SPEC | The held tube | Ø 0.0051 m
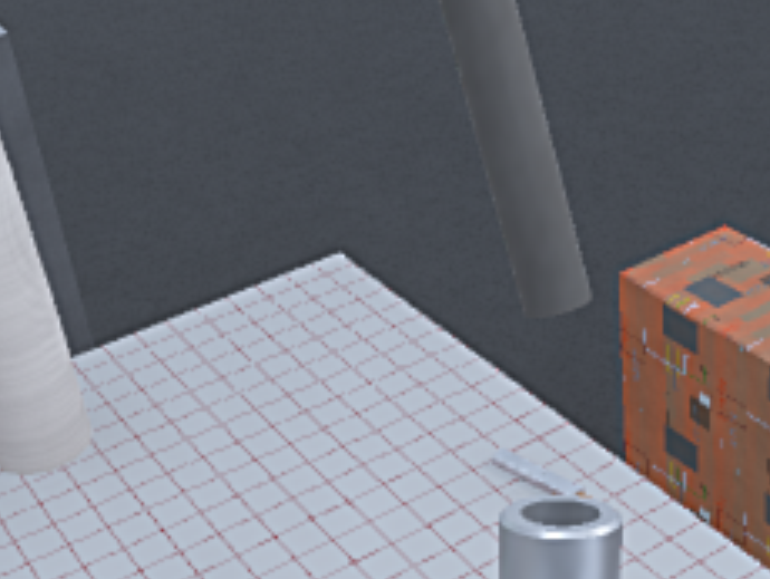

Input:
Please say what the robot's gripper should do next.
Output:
Swing the held tube's tail end 14.8° right and 5.0° away from the camera, pivoting on its leading end. Then push it straight in.
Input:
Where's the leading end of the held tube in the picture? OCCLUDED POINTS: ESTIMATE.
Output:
(557, 305)
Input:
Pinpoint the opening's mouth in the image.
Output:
(560, 512)
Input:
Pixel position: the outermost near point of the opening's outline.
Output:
(560, 526)
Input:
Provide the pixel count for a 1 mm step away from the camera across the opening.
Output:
4.4
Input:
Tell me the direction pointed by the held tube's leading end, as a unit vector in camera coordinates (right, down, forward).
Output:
[0.26, 0.93, 0.26]
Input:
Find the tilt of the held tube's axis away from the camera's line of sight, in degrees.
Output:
74.8
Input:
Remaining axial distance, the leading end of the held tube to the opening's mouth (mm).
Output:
16 mm
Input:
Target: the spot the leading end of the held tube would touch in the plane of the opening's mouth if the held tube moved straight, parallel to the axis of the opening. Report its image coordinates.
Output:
(555, 511)
